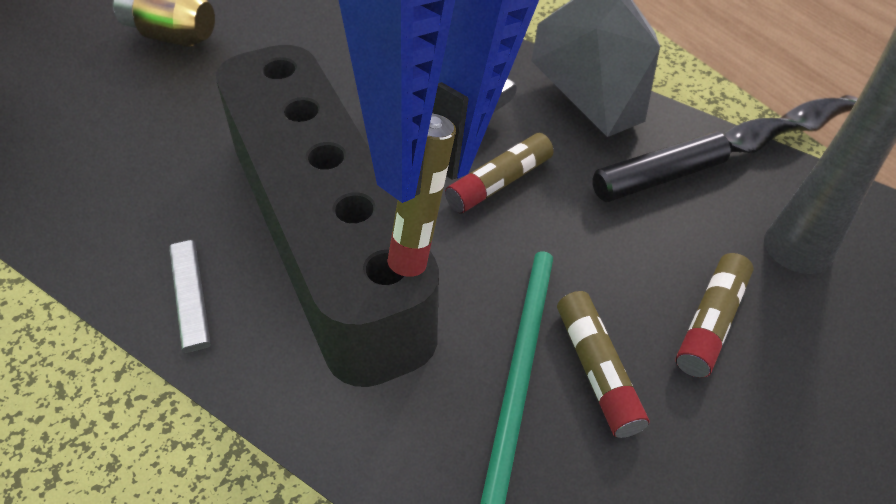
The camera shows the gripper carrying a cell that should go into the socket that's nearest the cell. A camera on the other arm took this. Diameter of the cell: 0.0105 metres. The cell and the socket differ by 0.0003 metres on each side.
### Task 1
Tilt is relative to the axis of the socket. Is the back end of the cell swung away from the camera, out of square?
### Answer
Yes

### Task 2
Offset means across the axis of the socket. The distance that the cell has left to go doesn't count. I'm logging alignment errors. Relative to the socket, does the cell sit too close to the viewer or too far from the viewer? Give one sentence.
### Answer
It sits too close to the viewer.

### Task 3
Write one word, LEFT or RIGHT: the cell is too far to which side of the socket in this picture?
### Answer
RIGHT

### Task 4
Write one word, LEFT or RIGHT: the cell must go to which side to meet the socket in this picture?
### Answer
LEFT

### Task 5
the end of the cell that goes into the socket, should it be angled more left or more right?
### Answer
right

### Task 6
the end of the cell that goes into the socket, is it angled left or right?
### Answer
left
